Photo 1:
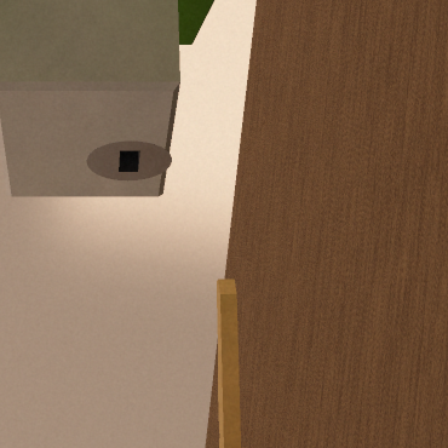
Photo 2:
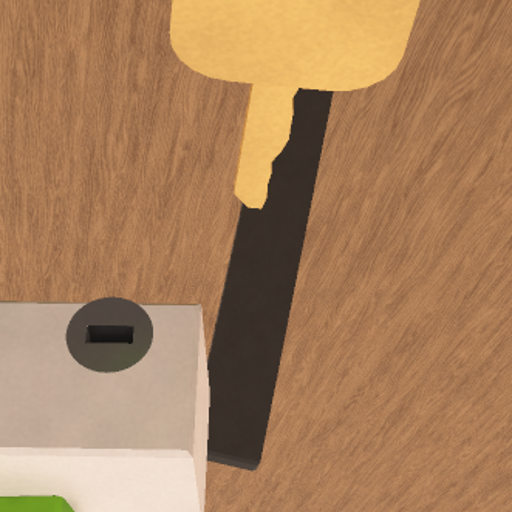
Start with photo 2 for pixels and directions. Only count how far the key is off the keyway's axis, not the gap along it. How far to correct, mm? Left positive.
23 mm
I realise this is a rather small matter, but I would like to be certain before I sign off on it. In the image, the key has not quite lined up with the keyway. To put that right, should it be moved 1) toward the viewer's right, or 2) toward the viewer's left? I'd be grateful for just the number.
2
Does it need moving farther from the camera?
No.
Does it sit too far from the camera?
Yes.
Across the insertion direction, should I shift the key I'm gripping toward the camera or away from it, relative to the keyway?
I should shift it toward the camera.
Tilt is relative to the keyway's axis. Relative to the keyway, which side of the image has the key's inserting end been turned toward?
Left
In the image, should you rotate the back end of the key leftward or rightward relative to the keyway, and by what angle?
Leftward, 7°
